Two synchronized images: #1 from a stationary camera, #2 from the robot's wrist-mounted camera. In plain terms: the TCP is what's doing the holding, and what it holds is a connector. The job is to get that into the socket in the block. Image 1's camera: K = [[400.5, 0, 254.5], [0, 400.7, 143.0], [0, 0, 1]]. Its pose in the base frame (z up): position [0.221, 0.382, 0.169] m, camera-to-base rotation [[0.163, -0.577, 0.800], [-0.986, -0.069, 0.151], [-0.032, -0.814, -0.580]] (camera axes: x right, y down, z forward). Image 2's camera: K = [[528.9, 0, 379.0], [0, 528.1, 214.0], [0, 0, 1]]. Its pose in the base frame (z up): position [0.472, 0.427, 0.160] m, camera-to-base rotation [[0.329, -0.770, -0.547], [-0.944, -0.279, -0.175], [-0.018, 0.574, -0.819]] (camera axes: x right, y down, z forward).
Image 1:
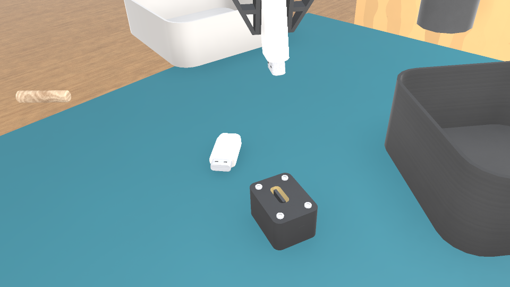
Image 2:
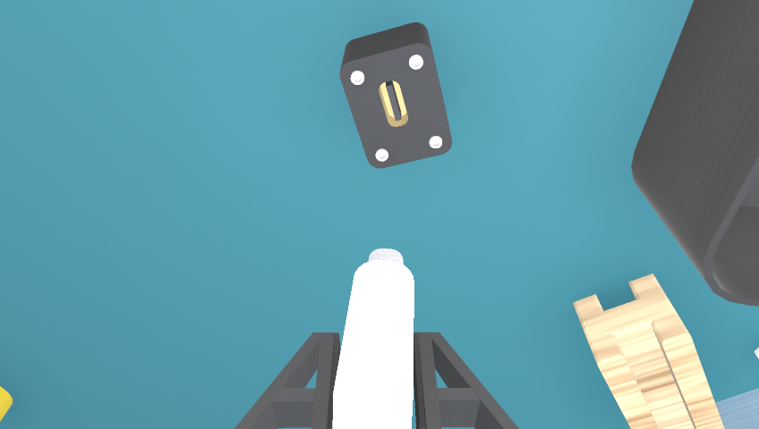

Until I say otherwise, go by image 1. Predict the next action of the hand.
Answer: Swing the connector's rear end 3.8 degrees right and 5.1 degrees to the near side, pivoting on its tip. Twist it 15.9 degrees counterclockwise, as seen from its rear end. Shift the connector 2 mm right and 1 mm to the far side. Then push it straight in.
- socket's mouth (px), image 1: [279, 194]
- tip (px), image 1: [276, 70]
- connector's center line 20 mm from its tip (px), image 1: [273, 30]
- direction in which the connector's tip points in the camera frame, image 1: [0.09, 0.86, 0.50]
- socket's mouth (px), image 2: [393, 104]
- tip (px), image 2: [385, 281]
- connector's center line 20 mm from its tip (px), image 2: [379, 354]
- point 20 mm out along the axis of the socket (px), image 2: [394, 131]
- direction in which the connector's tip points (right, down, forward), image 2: [0.06, -0.49, 0.87]
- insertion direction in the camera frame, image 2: [0.02, -0.57, 0.82]
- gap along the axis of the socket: 85 mm
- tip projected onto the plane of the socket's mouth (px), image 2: [387, 105]
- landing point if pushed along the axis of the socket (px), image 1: [276, 195]
